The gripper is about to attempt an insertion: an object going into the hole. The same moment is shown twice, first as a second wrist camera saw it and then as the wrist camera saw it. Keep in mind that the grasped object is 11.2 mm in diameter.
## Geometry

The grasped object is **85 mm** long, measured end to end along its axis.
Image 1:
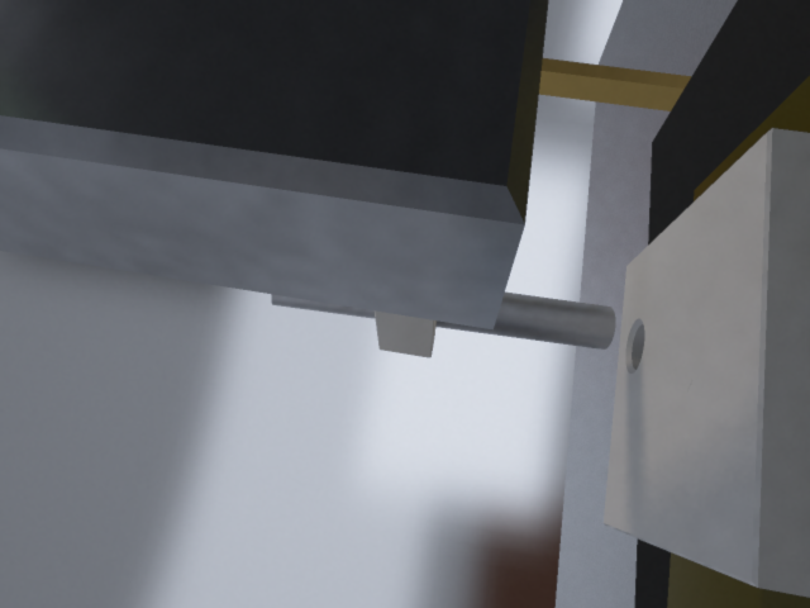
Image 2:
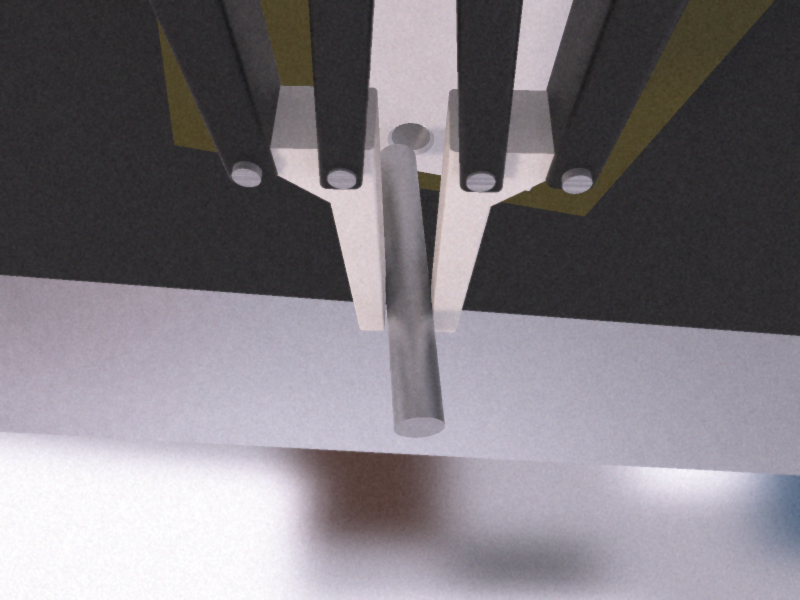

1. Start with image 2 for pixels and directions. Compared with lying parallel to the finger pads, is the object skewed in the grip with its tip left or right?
Left

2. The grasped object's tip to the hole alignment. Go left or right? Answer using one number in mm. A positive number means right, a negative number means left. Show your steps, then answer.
Tip at [397, 158], hole at [410, 140]
Gap along the axis ≈ 7.2 mm
Pushed straight in, it lands at [397, 140]
Its miss has a component of 13.1 px left
Scale that way ≈ 3.3 px/mm
Offset = 13.1 / 3.3 = 4.0 mm
=> 4.0

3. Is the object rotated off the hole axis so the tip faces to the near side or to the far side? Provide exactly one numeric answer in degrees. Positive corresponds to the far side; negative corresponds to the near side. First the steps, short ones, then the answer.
Tip at [397, 158]
50 mm back along its center line: [408, 296]
If it were straight, that would be at [391, 308]
The difference has a component of 10.9 px to the near side
At about 1.81 px/mm, that's 10.9 / 1.81 = 6.0 mm
Its tail end leans asin(6.0 / 50) = 7° that way, so its tip points to the far side
=> 7
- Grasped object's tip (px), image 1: [606, 327]
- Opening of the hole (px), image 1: [634, 346]
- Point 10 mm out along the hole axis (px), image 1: [594, 339]
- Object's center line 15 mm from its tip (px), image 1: [549, 320]
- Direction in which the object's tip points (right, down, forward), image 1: [0.99, 0.14, 0.07]
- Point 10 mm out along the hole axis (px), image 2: [410, 165]
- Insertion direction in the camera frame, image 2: [0.03, -0.88, 0.47]
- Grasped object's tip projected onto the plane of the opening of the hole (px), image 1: [634, 332]

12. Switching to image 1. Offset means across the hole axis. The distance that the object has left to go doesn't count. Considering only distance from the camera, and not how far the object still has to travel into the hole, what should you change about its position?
Move it closer to the camera

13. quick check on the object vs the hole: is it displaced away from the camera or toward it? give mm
away from the camera, 2.0 mm
